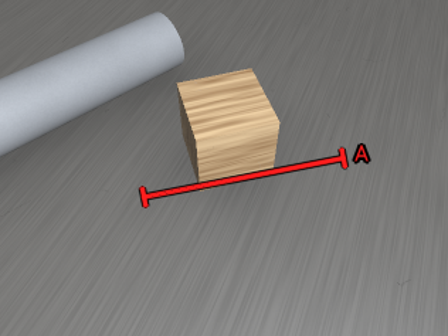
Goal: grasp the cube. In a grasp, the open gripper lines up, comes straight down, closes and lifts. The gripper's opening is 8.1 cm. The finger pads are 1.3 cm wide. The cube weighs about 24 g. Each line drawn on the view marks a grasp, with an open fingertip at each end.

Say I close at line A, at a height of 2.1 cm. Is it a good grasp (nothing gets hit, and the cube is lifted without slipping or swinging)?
No.
